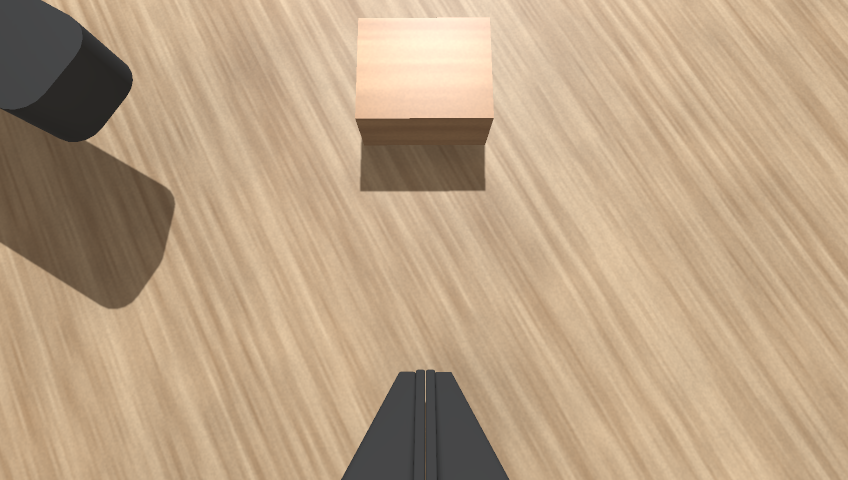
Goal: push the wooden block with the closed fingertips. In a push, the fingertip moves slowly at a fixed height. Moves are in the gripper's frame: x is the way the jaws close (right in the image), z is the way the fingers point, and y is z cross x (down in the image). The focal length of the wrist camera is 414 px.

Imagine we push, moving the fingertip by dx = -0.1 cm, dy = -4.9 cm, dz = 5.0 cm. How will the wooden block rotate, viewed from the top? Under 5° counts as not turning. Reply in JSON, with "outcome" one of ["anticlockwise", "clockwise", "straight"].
{"outcome": "straight"}

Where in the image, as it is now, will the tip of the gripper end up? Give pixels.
(422, 116)
